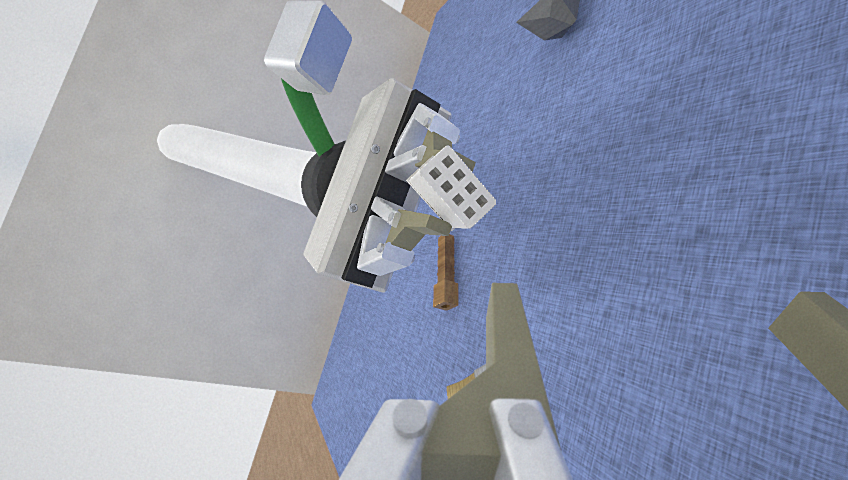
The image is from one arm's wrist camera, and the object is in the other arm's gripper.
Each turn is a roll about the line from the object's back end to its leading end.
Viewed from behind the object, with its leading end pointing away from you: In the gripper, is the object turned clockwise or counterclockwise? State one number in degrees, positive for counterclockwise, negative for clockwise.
27
